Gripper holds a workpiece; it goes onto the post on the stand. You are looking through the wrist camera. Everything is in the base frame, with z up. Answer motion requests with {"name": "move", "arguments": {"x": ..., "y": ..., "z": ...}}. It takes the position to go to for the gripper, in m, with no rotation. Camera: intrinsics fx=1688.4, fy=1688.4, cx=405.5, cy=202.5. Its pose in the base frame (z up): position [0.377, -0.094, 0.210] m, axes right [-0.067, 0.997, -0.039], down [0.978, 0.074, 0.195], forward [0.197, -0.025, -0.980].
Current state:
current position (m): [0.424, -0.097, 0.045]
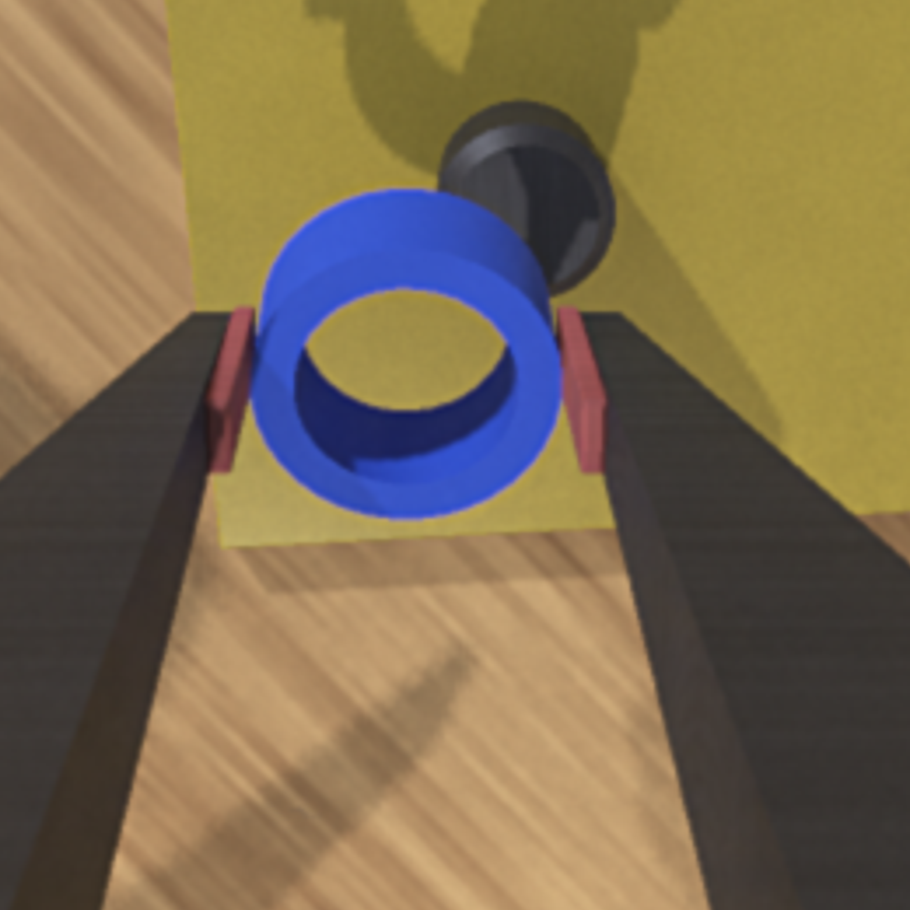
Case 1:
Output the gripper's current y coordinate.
-0.097

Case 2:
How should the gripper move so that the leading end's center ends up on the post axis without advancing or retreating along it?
{"name": "move", "arguments": {"x": 0.414, "y": -0.085, "z": 0.045}}
